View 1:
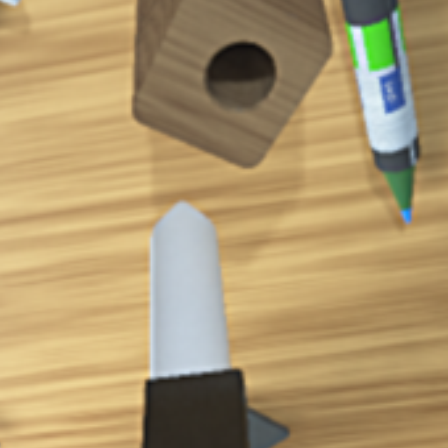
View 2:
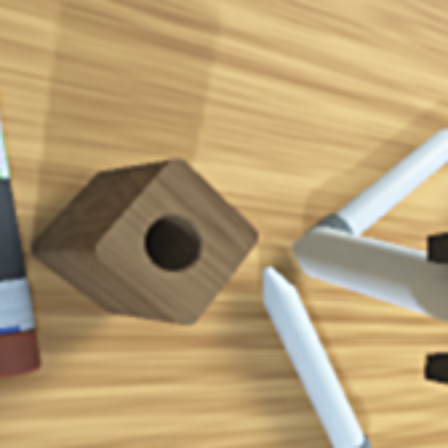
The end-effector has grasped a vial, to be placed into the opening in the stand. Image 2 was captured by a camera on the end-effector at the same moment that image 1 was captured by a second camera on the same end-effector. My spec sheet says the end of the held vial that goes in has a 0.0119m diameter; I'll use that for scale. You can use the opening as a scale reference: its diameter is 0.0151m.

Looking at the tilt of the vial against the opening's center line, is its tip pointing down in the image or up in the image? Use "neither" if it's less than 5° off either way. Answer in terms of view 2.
Up
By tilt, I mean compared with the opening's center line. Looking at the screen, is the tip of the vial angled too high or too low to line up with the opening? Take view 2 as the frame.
Too high
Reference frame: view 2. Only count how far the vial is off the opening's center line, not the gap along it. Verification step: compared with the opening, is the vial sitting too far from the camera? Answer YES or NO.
YES
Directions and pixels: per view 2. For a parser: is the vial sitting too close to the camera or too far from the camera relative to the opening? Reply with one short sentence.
It is too far from the camera.
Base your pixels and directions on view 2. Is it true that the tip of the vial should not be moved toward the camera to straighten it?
No
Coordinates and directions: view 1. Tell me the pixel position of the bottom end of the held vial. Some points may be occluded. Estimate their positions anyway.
(182, 208)
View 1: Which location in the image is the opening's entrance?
(241, 77)
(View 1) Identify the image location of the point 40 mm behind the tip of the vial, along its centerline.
(189, 346)
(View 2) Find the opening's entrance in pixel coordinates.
(173, 243)
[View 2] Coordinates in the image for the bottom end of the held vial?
(297, 246)
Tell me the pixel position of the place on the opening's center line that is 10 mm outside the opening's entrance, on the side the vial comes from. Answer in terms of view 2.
(190, 243)
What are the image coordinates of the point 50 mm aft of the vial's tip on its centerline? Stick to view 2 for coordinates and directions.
(423, 282)
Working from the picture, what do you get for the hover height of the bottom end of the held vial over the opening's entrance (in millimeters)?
39 mm
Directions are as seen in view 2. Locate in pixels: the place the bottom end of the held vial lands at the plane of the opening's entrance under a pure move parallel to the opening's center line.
(220, 245)
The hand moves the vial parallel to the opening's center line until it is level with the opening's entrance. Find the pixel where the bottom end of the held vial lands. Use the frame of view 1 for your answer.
(180, 91)
